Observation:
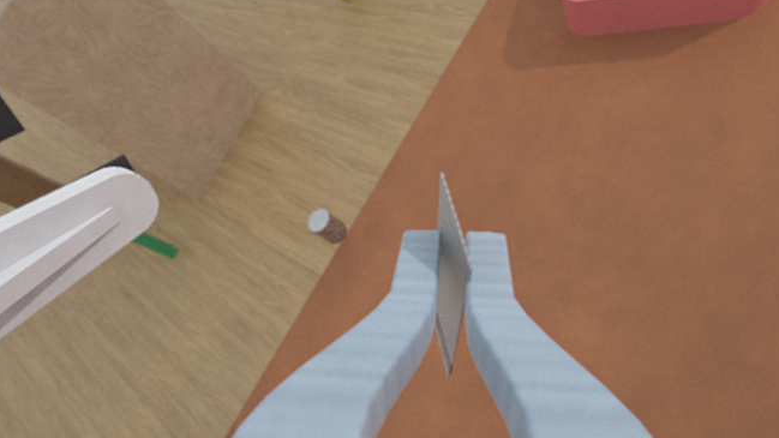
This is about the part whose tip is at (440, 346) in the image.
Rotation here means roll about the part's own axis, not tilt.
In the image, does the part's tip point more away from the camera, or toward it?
Away

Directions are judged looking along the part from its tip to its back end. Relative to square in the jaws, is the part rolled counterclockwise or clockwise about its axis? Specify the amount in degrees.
17° clockwise

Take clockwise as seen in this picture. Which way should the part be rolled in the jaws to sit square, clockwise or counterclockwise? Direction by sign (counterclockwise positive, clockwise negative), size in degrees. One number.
-17

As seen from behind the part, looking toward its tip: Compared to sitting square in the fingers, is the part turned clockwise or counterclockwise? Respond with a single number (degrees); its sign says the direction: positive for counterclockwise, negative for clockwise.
17
